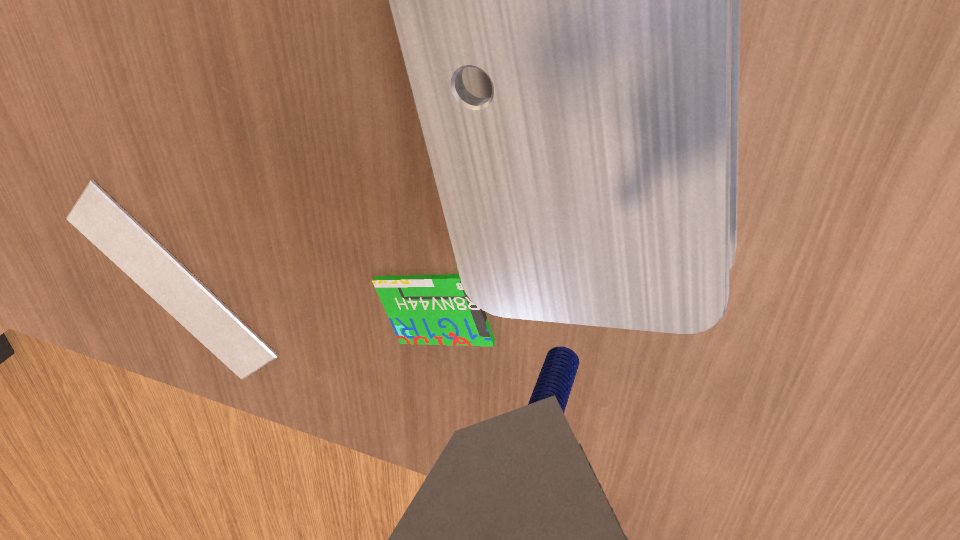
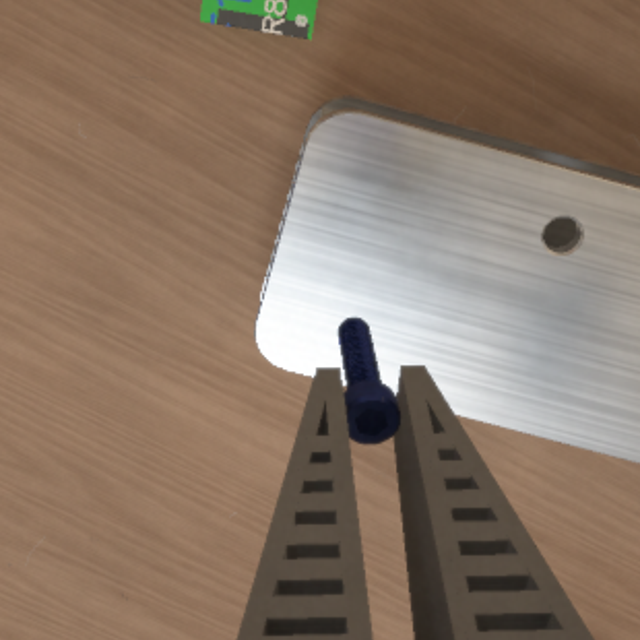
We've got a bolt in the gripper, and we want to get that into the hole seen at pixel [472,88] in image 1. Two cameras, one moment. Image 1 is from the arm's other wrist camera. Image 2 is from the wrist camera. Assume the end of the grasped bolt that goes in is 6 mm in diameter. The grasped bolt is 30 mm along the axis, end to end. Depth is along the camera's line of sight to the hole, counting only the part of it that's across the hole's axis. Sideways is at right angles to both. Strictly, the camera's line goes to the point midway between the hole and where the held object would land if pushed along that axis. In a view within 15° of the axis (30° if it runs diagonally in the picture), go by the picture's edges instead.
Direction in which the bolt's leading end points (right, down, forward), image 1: [0.30, -0.50, 0.81]
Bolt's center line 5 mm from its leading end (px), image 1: [556, 377]
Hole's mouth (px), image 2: [562, 236]
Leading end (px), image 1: [563, 359]
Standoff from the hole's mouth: 28.5 mm
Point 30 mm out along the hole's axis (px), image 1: [399, 163]
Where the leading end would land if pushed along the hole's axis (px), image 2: [350, 278]
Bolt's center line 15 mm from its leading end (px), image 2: [361, 372]
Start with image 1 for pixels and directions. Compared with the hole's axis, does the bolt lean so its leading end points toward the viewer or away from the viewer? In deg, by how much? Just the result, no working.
7° away
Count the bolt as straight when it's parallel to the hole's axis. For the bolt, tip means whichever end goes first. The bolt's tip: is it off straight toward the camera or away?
Away, by 7°.
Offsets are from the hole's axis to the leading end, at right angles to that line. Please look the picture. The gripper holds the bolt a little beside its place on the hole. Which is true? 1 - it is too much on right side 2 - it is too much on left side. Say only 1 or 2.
1
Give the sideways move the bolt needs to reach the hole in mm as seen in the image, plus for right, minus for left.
-39.5 mm
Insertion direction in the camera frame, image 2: [0.06, -0.36, 0.93]
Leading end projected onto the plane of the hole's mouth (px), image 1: [601, 265]
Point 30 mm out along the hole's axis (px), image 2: [601, 285]
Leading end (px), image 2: [353, 330]
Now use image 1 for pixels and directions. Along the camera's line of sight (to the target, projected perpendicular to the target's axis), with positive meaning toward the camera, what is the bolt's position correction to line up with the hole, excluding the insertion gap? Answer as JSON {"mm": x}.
{"mm": 19.2}
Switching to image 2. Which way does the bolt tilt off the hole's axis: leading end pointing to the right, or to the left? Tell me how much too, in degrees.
2° left
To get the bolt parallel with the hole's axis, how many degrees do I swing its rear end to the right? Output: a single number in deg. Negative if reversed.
-2
